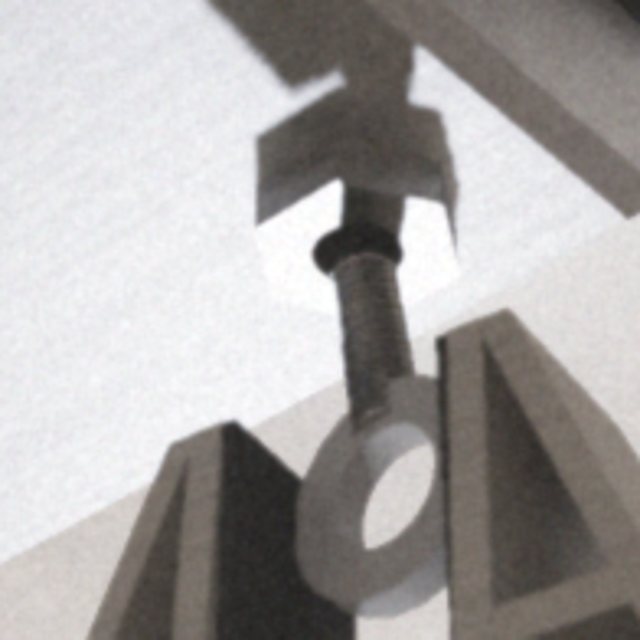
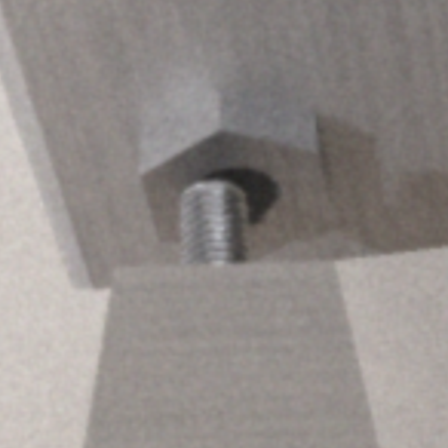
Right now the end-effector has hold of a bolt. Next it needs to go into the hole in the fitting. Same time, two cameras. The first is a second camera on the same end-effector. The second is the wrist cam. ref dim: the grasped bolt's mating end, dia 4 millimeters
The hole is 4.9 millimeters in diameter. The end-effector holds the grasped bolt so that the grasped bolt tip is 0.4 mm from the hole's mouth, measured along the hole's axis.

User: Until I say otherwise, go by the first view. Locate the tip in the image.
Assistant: [364, 276]

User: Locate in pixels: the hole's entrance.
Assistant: [357, 254]

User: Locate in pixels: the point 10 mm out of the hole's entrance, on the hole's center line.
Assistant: [360, 402]

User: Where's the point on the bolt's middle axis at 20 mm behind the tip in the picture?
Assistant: [409, 572]

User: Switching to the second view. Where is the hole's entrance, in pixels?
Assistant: [237, 197]

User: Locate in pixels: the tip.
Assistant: [213, 198]

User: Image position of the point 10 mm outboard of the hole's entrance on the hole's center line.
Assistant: [242, 336]

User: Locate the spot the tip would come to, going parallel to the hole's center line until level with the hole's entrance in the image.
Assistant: [213, 193]

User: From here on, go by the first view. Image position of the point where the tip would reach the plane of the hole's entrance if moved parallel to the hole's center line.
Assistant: [364, 271]

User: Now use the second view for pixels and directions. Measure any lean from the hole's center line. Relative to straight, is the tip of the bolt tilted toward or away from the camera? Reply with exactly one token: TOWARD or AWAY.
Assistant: TOWARD

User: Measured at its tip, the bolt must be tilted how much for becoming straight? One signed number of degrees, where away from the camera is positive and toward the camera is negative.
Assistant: +7°
